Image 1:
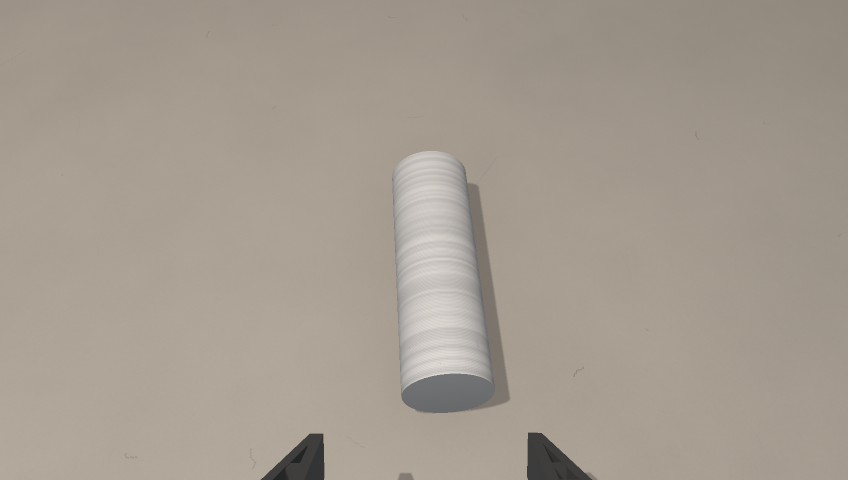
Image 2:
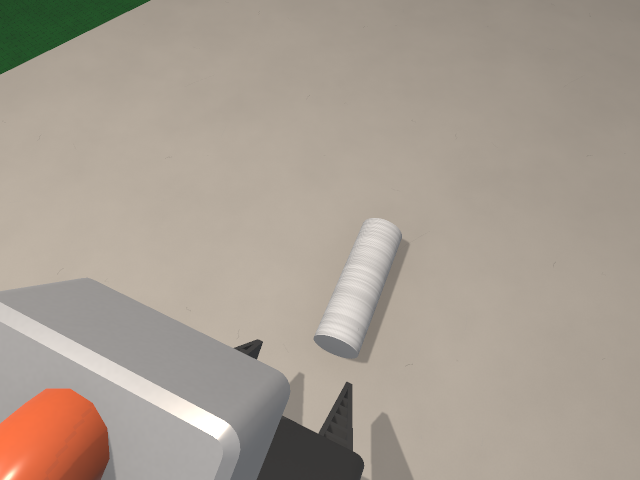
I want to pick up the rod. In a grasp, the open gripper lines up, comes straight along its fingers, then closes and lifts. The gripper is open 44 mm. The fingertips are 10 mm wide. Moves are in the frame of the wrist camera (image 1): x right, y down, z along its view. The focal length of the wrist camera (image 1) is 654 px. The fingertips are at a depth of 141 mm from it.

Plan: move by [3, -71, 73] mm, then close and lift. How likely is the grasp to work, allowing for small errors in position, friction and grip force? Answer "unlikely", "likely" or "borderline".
unlikely

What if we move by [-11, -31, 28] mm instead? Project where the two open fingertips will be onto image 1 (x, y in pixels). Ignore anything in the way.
[299, 299] and [469, 299]

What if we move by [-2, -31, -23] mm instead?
[291, 326] and [533, 325]
